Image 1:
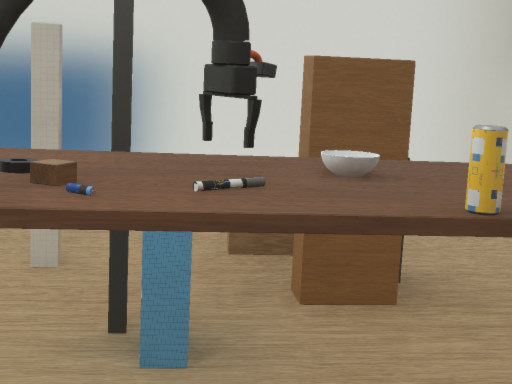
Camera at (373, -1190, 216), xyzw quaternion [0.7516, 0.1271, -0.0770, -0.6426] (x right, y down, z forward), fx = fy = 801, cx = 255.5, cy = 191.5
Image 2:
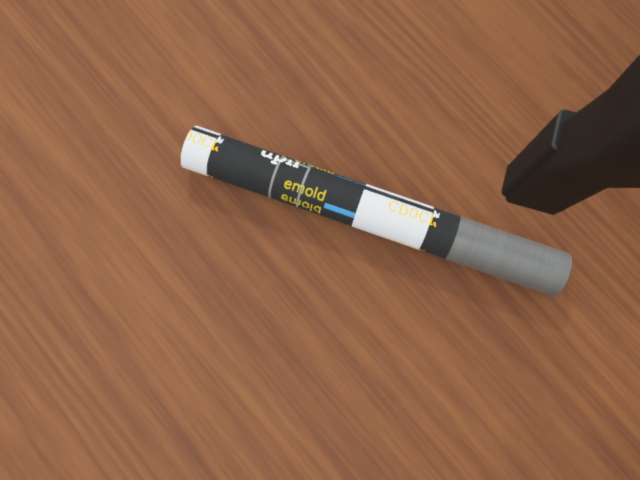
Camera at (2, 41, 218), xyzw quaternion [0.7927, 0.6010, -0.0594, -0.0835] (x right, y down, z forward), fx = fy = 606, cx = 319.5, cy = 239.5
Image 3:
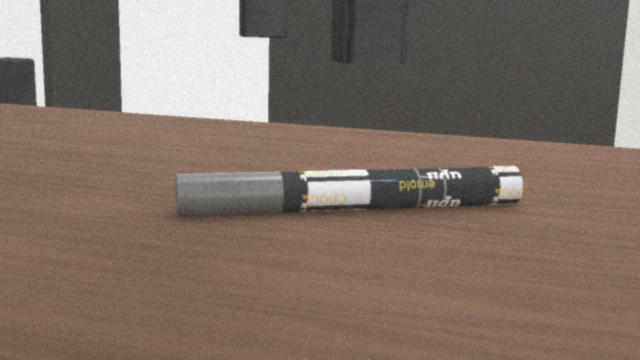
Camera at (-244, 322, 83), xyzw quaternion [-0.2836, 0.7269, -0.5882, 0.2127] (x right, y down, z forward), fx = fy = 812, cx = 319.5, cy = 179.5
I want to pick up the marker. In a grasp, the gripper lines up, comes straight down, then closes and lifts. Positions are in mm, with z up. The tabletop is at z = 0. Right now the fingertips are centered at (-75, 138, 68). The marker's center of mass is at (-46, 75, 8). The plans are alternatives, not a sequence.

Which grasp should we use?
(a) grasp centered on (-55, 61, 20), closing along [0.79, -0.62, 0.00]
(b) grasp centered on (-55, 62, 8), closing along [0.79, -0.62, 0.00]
(b)
